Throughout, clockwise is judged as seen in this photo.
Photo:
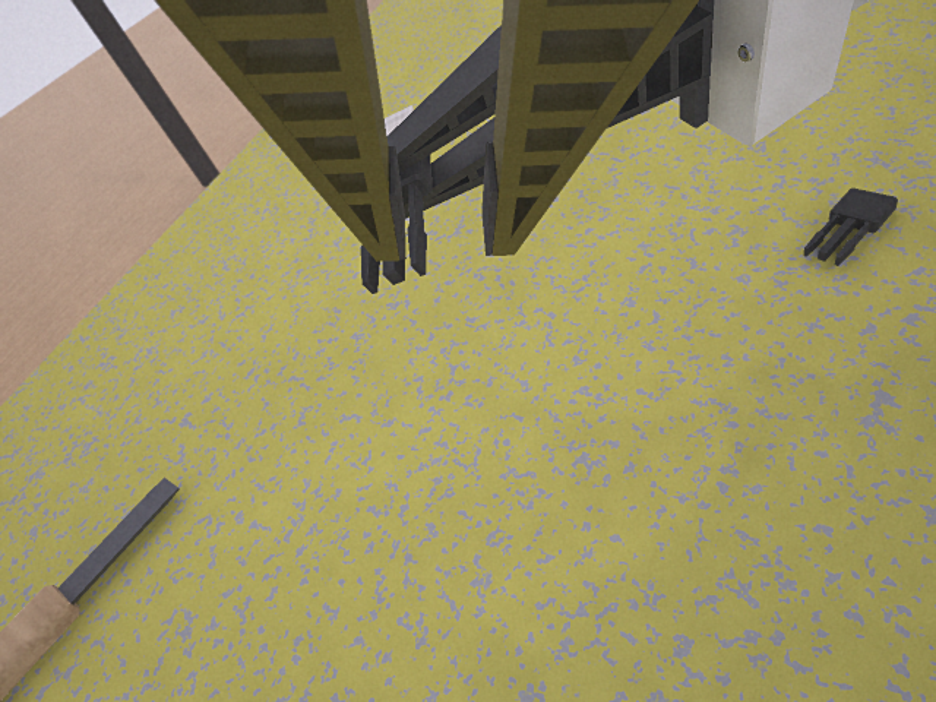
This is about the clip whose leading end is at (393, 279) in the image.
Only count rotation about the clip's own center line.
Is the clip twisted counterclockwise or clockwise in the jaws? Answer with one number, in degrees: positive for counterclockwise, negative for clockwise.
9
